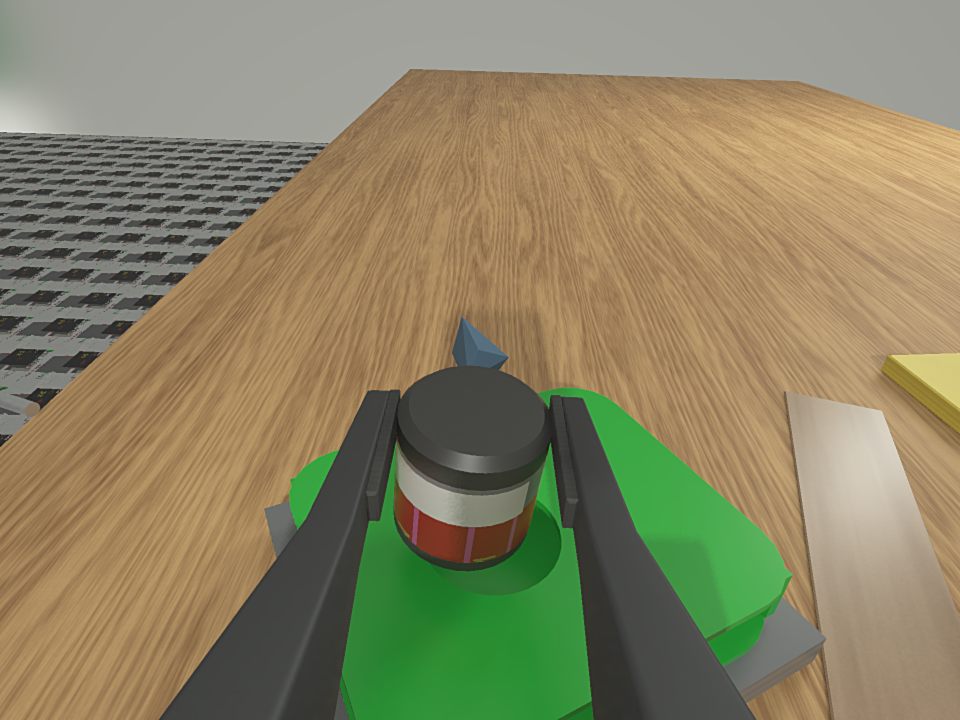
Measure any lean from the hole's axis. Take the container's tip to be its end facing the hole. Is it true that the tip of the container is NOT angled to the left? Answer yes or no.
no

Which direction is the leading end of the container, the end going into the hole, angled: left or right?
left

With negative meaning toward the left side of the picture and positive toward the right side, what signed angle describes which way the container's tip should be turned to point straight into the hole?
+5°

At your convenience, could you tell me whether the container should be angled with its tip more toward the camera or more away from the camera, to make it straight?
Toward

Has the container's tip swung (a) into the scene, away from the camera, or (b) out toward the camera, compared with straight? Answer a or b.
a

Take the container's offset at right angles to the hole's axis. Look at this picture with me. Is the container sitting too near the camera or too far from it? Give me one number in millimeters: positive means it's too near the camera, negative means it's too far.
+1.7 mm

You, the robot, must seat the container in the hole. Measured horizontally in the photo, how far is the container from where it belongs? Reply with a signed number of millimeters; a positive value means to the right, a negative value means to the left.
-7.0 mm

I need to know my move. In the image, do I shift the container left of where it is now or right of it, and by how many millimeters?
Right of it, 7.0 mm
